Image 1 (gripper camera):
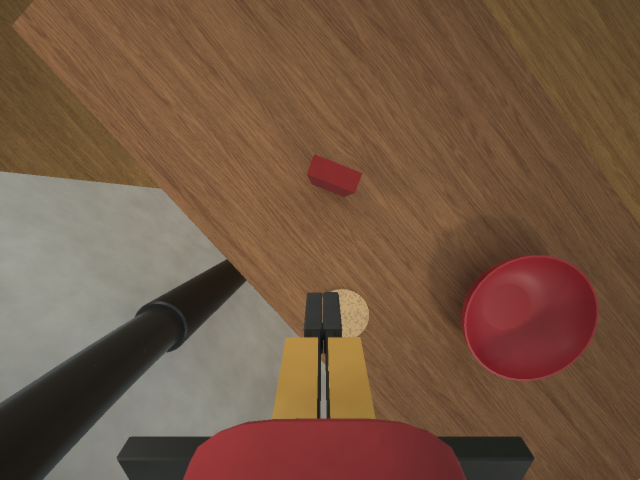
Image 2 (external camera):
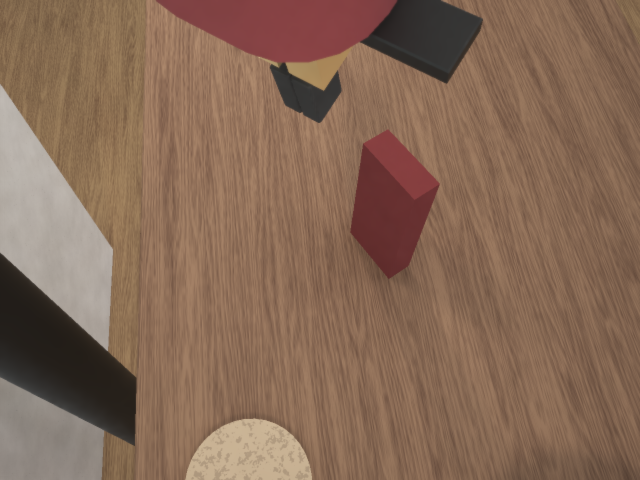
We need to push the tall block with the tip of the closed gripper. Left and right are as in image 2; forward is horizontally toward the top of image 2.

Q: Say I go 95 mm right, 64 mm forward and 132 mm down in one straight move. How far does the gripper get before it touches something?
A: All the way
